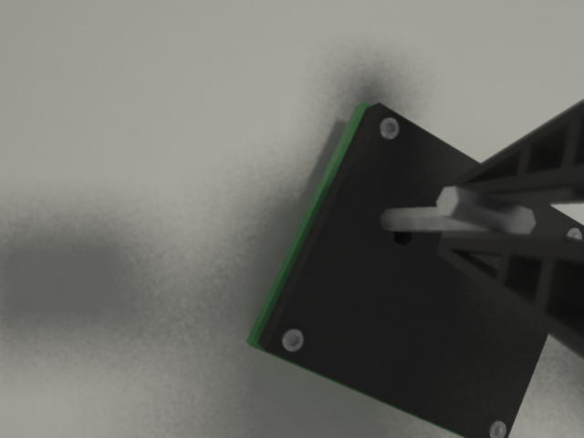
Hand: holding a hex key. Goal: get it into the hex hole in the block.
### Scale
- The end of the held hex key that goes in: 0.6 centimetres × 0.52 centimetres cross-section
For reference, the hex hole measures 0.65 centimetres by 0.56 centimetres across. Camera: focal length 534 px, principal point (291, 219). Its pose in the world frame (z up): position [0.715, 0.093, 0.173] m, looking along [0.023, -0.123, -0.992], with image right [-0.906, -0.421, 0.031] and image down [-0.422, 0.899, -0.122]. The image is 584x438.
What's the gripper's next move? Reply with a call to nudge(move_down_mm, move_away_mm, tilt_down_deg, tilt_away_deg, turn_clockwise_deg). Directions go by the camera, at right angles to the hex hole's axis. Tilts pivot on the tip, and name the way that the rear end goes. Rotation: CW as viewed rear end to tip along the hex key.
nudge(3.9, 8.5, 0, -5, 13)

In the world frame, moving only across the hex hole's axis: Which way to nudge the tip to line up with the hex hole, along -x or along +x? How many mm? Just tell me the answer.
9.0 mm -x

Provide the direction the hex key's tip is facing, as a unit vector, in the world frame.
[0.35, 0.04, -0.93]

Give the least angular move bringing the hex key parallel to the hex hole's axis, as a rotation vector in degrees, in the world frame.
[-2, 5, -1]

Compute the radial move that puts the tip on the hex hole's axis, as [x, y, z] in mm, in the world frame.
[-9.0, 0.1, -2.6]

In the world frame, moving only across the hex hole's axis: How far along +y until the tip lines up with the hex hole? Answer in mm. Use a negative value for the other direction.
0.1
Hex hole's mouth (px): (403, 234)
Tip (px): (388, 219)
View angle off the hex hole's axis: 28°
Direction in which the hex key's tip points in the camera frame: [-0.37, 0.00, 0.93]
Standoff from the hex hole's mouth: 7.9 mm
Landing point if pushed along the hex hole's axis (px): (375, 219)
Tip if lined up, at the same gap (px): (417, 235)
